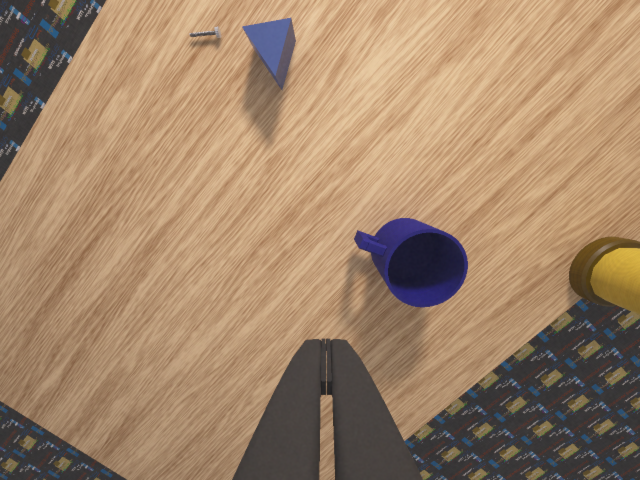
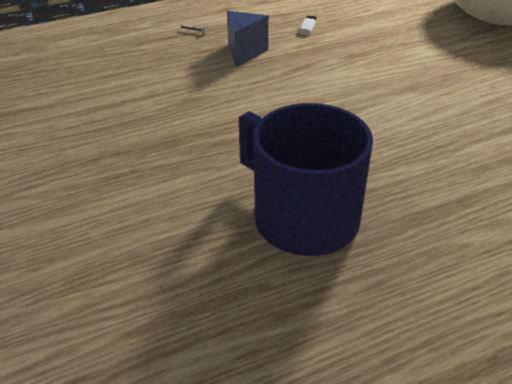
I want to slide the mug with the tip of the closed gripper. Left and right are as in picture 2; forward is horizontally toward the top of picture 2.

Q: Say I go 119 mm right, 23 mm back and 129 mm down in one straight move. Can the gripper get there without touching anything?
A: Yes.
